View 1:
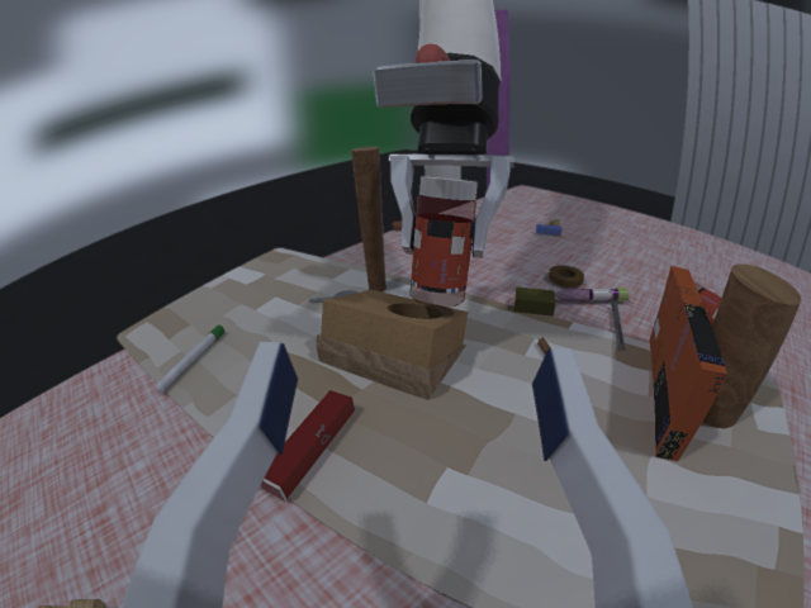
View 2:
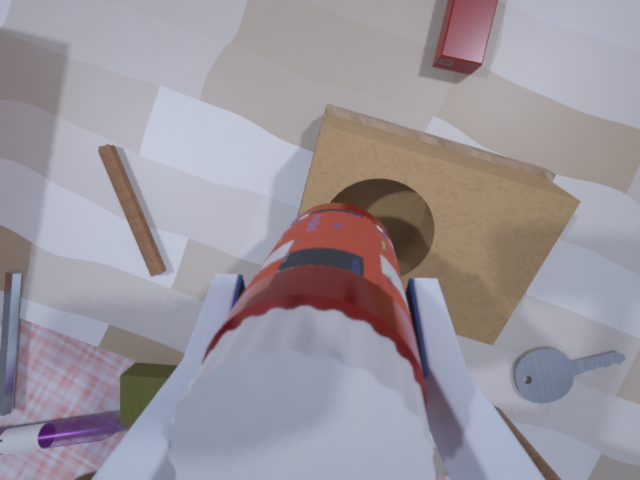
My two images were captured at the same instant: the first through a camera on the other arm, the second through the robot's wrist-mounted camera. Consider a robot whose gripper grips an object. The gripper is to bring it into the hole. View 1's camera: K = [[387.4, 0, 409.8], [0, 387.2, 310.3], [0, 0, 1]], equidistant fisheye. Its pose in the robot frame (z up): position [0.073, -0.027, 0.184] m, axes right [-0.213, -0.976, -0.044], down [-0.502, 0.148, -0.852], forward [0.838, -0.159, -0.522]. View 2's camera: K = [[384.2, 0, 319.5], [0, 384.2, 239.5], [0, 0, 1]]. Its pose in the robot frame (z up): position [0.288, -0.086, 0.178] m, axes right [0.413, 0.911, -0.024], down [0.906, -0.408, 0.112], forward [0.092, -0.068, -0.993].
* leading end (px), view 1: (437, 298)
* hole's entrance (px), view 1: (415, 310)
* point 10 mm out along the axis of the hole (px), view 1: (417, 297)
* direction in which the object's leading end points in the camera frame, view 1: [-0.08, 0.93, 0.37]
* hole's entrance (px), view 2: (376, 233)
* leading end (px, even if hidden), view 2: (336, 257)
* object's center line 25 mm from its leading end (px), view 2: (331, 287)
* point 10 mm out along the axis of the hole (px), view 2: (377, 244)
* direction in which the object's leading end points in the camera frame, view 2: [0.11, -0.30, 0.95]
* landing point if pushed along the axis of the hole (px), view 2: (338, 244)
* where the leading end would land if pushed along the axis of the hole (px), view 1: (435, 312)

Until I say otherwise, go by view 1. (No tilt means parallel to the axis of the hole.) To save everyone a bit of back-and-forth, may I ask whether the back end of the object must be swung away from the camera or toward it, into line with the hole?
Away

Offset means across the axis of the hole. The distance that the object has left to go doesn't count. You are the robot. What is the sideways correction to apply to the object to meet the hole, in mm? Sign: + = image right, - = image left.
-14.4 mm

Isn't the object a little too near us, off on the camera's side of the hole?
No

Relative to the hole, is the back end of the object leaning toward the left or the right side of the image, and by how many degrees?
Toward the left side, 2 degrees

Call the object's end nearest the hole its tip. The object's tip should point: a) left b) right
a

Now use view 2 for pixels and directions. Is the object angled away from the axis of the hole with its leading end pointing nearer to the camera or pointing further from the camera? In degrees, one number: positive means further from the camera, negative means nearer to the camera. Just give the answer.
7

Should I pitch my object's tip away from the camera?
No.

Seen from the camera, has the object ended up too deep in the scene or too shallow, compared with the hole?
Too deep

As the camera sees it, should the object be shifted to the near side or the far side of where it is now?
the near side
